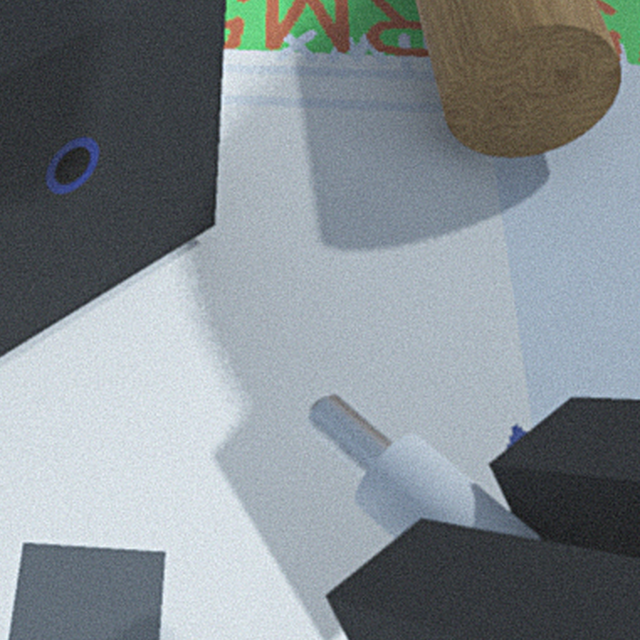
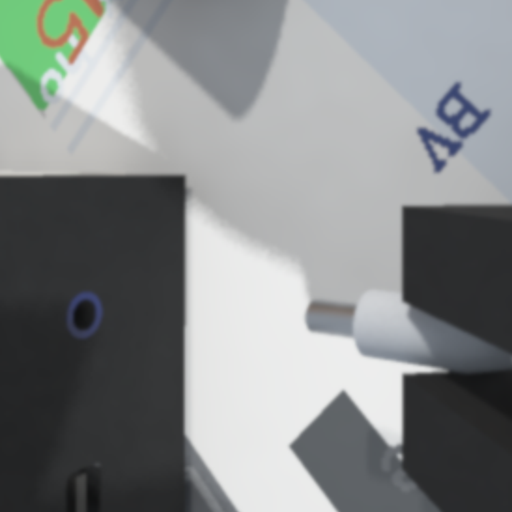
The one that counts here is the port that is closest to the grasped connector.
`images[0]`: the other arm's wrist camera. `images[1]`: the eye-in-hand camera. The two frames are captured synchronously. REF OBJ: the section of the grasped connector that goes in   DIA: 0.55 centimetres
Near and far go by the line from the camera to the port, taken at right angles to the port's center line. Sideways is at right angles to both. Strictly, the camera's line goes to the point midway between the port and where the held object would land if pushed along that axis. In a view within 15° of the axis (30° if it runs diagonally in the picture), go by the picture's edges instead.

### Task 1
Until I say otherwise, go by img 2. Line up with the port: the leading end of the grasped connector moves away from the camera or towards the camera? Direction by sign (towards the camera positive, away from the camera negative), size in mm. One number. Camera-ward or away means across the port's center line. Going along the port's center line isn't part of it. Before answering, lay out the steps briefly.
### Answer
Img 2: tip at (310, 315), port at (84, 315)
Img 1: tip at (317, 409), port at (72, 165)
Let g be the gap along the axis, d the offset away from img 2's camera, and s the offset downward in img 2
s ≈ -4.8 mm
In img 2 it looks 34.7 mm out along the axis: 0.69 g + 0.72 d + 0.02 s = 34.7
In img 1 it looks 1.9 mm across the axis (down is positive): 0.69 d + 0.72 s = 1.9
Solving: g = 42.3 mm, d = 7.8 mm
Final answer: 7.8

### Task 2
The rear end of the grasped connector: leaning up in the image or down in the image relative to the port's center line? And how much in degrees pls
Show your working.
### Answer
Tip at (310, 315)
20 mm back along its center line: (424, 330)
If it were straight, that would be at (426, 329)
The difference has a component of 1.9 px down in the image
At about 6.94 px/mm, that's 1.9 / 6.94 = 0.3 mm
Its rear end leans asin(0.3 / 20) = 1° that way, so its tip points up in the image
Final answer: down, 1 degree

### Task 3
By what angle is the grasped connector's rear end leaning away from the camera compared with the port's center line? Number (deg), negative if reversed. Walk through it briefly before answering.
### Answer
If it were straight, the grasped connector would be seen about 59° from end-on
It's seen about 57° from end-on
Its rear end leans 59 - 57 = 2° towards the camera, so its tip points away from the camera
Final answer: -2

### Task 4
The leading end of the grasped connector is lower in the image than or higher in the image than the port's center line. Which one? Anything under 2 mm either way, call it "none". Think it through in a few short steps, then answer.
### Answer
Tip at (310, 315), port at (84, 315)
Gap along the axis ≈ 42.2 mm
Pushed straight in, it lands at (119, 292)
Its miss has a component of 26.5 px up in the image
Scale that way ≈ 5.55 px/mm
Offset = 26.5 / 5.55 = 4.8 mm
Final answer: higher
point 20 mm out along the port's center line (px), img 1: (174, 258)
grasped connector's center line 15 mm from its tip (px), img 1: (415, 494)
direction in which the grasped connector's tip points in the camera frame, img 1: [-0.62, -0.57, 0.54]
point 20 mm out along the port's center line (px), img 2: (169, 327)
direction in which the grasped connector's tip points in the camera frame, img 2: [-0.82, 0.00, 0.57]
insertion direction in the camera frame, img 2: [-0.85, 0.00, 0.53]
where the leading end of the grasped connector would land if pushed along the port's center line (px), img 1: (93, 203)
